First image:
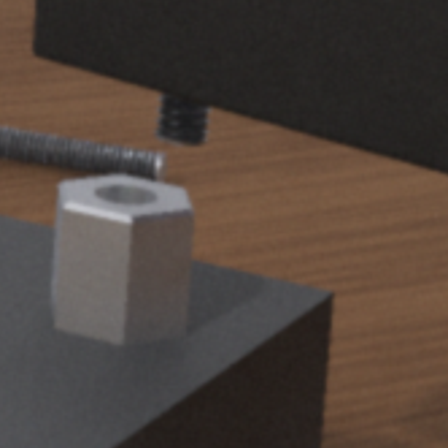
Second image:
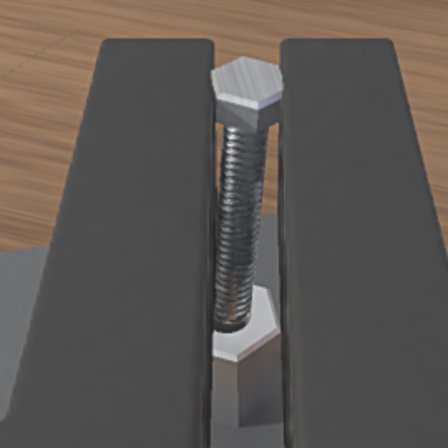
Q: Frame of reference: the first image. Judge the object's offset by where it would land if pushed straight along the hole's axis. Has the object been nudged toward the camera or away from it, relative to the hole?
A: Toward it
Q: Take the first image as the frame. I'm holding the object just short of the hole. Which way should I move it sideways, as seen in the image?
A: Left.
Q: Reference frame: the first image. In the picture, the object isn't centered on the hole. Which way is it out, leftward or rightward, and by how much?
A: Rightward, 3.7 mm
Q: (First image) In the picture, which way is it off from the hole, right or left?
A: right
